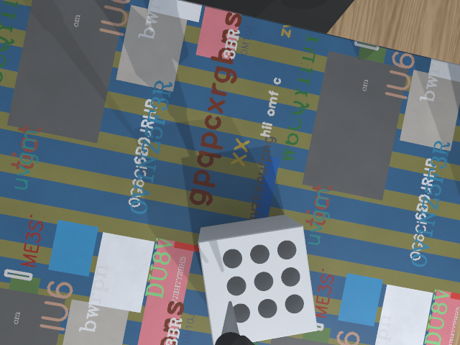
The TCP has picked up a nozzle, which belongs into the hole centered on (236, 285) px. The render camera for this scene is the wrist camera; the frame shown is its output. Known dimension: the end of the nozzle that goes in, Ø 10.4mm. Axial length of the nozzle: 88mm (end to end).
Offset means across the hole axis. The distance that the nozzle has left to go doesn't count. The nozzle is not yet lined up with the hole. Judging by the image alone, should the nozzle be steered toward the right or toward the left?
Toward the right
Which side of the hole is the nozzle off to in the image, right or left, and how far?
Left, 5.7 mm
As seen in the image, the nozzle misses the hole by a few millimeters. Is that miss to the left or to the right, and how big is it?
To the left, 5.7 mm
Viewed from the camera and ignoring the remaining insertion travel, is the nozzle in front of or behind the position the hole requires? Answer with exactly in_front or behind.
behind
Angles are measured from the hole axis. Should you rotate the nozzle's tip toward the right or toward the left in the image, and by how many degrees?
Toward the left, 3°
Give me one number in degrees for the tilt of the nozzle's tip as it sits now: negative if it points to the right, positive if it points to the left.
-3°
